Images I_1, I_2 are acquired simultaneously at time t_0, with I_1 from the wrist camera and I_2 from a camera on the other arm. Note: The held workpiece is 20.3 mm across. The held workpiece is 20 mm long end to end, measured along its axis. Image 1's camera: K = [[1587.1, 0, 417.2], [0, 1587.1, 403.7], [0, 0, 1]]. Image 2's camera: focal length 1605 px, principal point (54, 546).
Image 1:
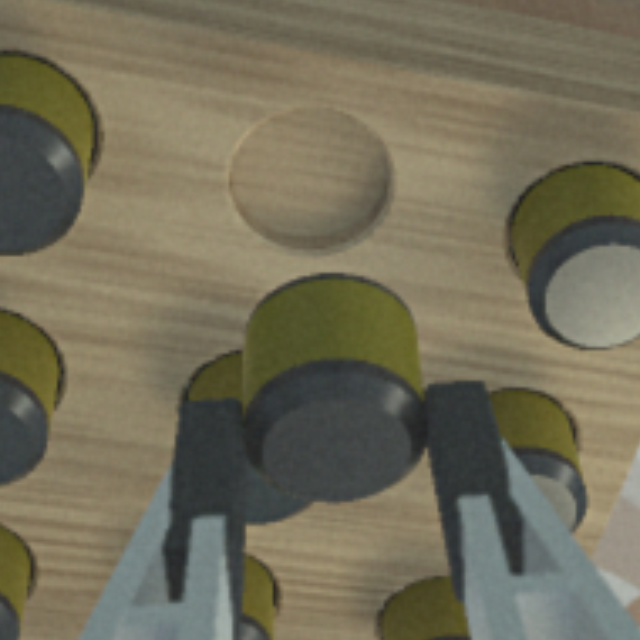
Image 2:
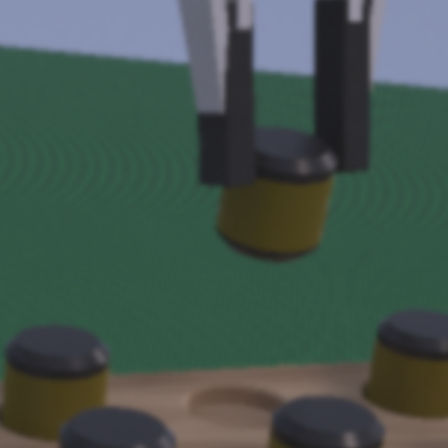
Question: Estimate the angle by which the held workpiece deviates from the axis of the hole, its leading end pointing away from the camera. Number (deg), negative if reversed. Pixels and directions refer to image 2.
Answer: +5

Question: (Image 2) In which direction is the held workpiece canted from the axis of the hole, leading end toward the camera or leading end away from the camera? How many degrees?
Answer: Away, 5°

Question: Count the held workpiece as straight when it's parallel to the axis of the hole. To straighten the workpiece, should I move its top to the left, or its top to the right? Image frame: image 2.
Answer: Top to the left

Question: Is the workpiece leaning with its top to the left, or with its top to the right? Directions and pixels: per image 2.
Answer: Top to the right
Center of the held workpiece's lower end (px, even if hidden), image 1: (330, 328)
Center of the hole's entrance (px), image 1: (310, 184)
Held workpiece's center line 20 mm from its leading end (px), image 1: (336, 449)
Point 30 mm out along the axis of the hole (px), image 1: (318, 309)
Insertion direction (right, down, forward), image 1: [-0.09, -0.61, 0.79]
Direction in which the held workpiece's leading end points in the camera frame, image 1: [-0.08, -0.69, 0.72]
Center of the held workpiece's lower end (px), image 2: (265, 244)
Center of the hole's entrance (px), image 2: (239, 406)
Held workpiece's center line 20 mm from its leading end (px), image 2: (284, 144)
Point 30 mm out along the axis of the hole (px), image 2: (257, 264)
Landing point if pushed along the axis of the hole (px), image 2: (244, 405)
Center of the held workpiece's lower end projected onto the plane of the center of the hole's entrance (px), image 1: (319, 184)

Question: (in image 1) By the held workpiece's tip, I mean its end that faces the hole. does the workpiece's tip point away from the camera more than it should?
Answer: no
